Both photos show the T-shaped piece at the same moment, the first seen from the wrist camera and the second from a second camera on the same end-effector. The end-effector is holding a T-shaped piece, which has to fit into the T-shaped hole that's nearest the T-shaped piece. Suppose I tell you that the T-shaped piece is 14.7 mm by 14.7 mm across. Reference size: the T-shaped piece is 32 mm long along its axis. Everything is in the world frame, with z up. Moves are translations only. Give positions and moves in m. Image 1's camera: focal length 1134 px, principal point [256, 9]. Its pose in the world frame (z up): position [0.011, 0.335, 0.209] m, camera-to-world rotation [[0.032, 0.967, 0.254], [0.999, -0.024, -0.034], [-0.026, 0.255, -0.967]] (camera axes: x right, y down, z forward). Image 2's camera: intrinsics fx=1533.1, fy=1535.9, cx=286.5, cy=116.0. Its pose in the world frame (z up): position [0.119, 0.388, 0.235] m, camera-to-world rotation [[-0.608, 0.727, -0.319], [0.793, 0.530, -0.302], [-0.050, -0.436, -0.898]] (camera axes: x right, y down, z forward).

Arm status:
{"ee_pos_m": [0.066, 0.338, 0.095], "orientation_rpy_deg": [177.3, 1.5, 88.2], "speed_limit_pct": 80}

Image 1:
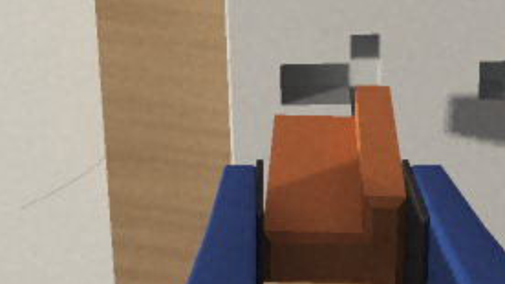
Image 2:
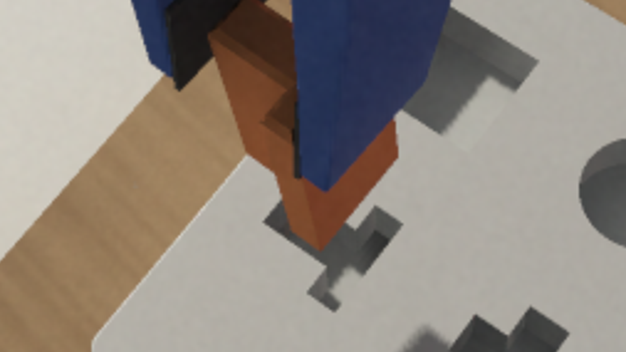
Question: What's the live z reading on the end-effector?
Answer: 0.095 m
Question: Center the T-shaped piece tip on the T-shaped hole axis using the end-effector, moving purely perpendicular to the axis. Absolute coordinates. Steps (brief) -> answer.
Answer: Now at [0.066, 0.338, 0.095]
Move by [0.000, 0.001, 0.000]
x: 0.066 + 0.000 = 0.066
y: 0.338 + 0.001 = 0.339
z: 0.095 + 0.000 = 0.095
Final answer: [0.066, 0.339, 0.095]
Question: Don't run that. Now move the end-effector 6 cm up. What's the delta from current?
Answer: [0.000, 0.000, 0.060]
